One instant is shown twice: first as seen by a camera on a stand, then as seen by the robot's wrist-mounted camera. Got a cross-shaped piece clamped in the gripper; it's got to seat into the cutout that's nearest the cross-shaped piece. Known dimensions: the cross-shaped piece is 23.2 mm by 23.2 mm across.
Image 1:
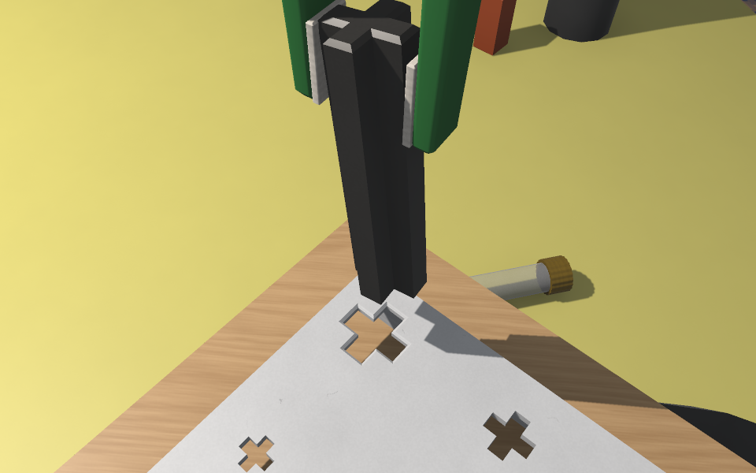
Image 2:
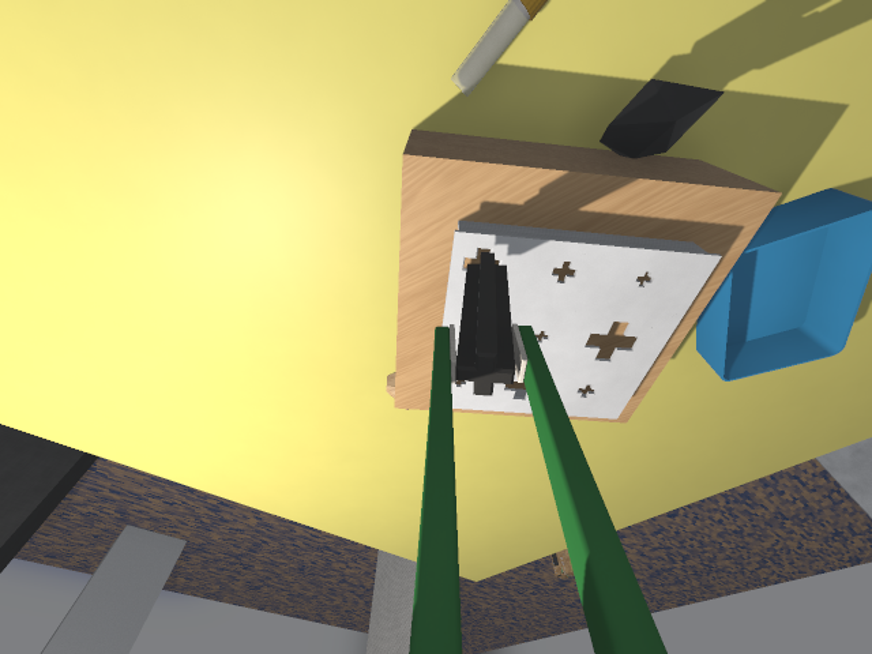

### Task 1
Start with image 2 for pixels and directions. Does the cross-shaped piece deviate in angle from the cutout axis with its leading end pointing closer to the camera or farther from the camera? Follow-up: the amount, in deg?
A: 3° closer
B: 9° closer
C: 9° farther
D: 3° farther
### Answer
D
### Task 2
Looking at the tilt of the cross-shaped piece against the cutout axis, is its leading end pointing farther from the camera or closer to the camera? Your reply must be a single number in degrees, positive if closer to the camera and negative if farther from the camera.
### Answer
-3
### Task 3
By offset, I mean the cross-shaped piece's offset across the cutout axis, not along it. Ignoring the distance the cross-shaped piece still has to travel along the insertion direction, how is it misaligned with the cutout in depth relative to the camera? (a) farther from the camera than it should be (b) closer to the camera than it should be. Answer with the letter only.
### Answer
b
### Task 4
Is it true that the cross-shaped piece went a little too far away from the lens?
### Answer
No
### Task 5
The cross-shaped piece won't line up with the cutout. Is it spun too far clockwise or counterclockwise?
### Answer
It's spun 6° too far counterclockwise.
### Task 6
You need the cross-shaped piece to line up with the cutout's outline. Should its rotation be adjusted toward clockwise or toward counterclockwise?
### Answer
It should be adjusted toward clockwise.
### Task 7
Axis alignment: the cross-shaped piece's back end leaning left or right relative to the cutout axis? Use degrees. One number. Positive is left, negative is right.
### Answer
+6
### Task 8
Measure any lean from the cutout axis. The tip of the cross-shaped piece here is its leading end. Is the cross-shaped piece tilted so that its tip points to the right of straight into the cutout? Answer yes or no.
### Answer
yes
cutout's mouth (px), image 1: [374, 332]
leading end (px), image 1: [390, 278]
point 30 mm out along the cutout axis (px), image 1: [375, 285]
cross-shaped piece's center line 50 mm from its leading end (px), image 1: [380, 163]
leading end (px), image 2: [486, 269]
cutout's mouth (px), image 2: [481, 265]
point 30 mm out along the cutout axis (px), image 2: [486, 289]
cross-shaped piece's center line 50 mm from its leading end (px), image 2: [485, 316]
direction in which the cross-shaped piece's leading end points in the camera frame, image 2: [0.12, -0.59, 0.80]
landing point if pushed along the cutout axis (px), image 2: [482, 252]
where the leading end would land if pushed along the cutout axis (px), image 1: [389, 313]
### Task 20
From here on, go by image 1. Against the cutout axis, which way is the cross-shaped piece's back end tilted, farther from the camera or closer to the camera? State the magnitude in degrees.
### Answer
farther, 5°
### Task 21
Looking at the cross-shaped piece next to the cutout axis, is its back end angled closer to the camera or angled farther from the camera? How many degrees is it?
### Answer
farther, 5°
